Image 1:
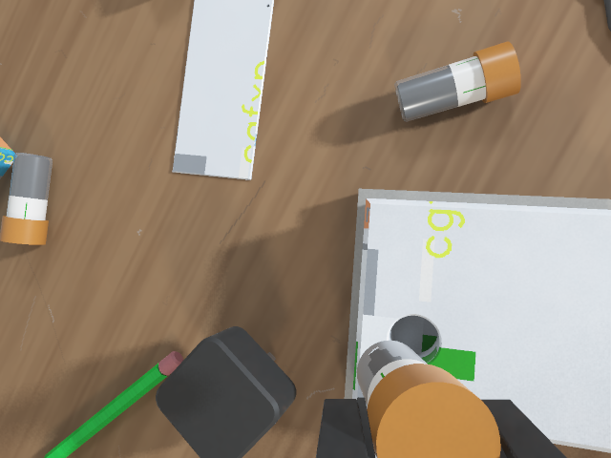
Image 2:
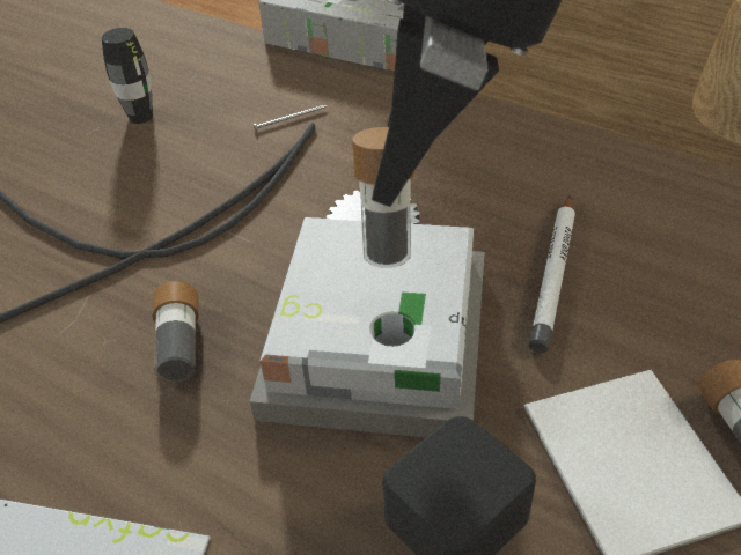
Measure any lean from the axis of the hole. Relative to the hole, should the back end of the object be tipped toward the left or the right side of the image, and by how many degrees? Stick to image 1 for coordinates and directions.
Toward the left side, 14 degrees
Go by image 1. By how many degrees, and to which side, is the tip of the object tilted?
14° to the left
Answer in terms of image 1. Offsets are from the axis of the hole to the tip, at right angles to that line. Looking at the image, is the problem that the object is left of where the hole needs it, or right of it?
It's left of it.
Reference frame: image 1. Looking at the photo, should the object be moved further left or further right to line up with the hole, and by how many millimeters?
Further right, 5.4 mm
